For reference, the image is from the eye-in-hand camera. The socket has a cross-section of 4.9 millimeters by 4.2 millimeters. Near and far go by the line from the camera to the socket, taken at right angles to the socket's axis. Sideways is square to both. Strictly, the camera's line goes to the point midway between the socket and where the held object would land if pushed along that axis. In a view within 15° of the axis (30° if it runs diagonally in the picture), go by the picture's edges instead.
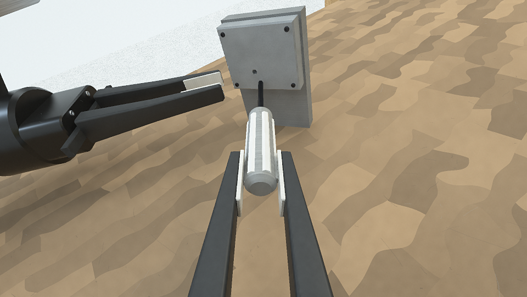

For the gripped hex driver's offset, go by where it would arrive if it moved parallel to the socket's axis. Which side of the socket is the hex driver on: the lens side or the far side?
the far side
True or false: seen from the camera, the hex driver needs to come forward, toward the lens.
True
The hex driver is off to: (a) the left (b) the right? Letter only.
b
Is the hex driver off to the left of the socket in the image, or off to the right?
It's off to the right.
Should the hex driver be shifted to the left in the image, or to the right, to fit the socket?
It should be shifted to the left.
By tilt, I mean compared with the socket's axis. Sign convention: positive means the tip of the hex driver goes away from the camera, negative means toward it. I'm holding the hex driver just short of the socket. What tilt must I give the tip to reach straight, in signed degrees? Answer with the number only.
-17.2
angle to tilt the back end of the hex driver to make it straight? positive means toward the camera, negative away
-17.2°
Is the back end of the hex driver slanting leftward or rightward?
It slants rightward.
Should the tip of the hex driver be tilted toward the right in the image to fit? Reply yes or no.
yes
